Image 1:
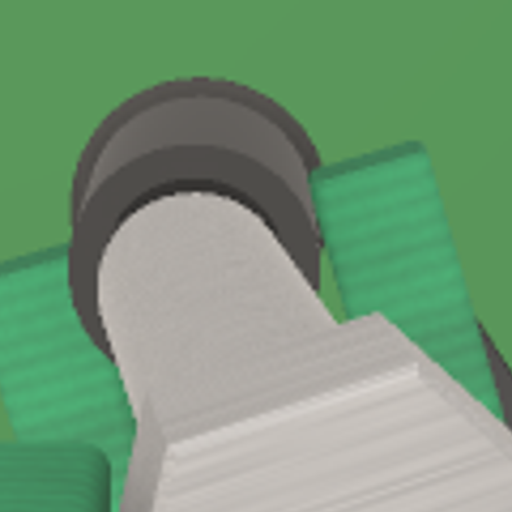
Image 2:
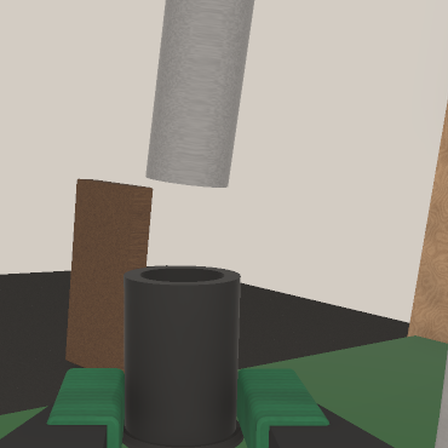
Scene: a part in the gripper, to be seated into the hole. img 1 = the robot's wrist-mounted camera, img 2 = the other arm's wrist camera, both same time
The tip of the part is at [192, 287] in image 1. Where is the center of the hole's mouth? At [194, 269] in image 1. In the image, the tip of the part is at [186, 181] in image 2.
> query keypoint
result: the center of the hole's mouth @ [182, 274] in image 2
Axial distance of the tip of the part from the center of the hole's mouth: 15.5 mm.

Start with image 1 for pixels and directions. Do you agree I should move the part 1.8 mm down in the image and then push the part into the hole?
No. Tilt the part's back end 7° left, pivoting on its tip. Then make that move, and push it straight in.
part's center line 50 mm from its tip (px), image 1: [284, 467]
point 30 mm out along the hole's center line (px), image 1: [186, 356]
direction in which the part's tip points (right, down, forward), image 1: [-0.10, -0.22, 0.97]
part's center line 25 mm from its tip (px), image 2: [207, 22]
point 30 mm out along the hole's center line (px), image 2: [184, 90]
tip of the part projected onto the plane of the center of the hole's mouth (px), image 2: [185, 273]
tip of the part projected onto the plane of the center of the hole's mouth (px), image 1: [196, 247]
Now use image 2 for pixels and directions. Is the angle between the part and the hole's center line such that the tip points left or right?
left
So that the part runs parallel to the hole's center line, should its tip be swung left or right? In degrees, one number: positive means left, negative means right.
-7
